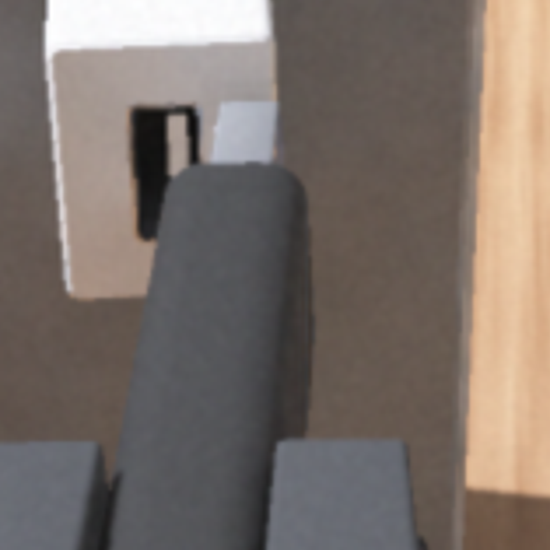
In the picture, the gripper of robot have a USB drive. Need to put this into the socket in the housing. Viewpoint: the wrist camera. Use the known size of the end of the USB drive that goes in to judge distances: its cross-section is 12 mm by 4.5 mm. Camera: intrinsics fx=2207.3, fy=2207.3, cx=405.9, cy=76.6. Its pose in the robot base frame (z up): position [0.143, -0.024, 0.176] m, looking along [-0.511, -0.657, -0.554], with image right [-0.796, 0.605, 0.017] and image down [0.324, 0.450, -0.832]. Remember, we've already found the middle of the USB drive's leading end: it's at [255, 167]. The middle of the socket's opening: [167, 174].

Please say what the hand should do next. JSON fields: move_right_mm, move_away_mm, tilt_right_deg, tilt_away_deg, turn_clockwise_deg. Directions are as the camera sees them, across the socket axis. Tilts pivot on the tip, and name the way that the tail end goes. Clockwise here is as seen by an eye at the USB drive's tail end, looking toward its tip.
{"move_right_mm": -6.7, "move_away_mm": 1.7, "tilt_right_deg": 7, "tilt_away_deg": 2, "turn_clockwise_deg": 2}

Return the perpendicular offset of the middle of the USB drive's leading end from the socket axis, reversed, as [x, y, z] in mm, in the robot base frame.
[5.7, -3.5, -1.7]

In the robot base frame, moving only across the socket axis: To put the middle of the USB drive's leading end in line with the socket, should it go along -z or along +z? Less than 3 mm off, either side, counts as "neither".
neither

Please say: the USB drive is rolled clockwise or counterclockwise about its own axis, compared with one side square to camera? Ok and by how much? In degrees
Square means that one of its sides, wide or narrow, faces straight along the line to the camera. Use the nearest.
Counterclockwise, 10 deg

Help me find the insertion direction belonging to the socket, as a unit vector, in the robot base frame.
[-0.52, -0.85, 0.00]
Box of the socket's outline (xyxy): [129, 104, 204, 241]
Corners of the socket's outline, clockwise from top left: [129, 107], [198, 104], [204, 237], [138, 241]
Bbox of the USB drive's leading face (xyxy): [219, 100, 288, 231]
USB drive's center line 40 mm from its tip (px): [205, 541]
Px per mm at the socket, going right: 13.1
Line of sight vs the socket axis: 36 deg
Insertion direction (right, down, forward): [-0.10, -0.55, 0.83]
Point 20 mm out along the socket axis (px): [171, 344]
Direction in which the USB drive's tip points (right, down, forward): [0.02, -0.53, 0.85]
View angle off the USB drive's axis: 35 deg
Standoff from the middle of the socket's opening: 2.0 mm
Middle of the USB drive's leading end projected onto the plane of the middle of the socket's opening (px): [253, 151]
